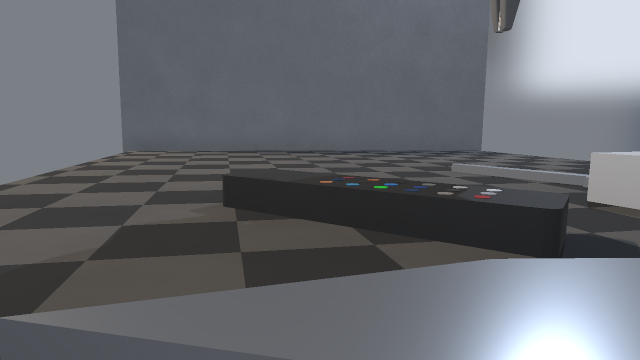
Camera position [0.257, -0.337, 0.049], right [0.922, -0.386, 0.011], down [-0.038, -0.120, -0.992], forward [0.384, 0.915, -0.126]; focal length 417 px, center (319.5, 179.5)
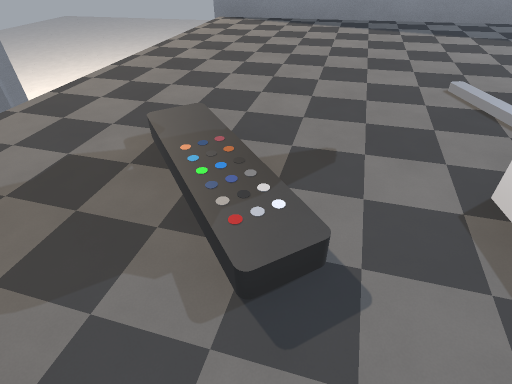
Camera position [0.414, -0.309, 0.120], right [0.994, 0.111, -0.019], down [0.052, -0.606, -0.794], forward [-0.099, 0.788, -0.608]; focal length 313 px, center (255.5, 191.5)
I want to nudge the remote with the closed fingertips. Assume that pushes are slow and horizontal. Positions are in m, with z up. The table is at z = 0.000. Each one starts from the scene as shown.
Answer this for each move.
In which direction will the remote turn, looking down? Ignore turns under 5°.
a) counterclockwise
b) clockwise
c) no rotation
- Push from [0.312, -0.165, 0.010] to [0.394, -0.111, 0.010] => b
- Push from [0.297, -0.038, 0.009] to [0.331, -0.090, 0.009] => c
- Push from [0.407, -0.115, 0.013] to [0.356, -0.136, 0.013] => a
